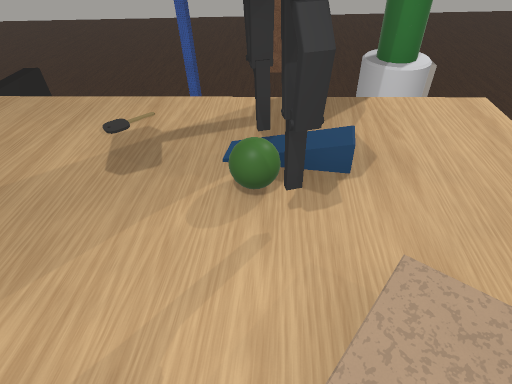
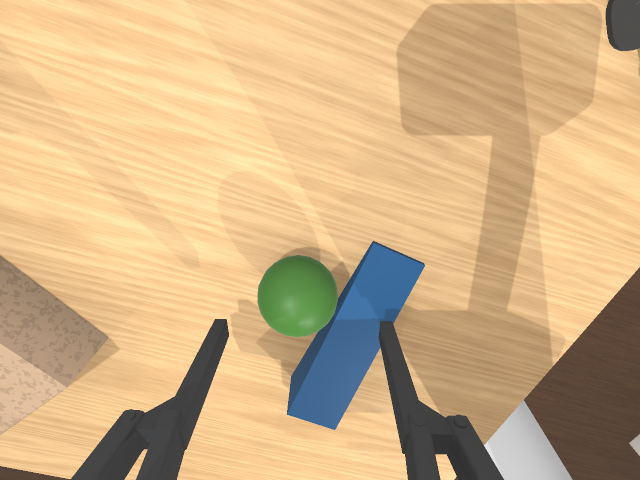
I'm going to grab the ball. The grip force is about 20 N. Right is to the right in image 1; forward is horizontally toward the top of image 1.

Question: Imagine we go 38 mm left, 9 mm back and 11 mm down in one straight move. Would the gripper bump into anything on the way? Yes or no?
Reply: No
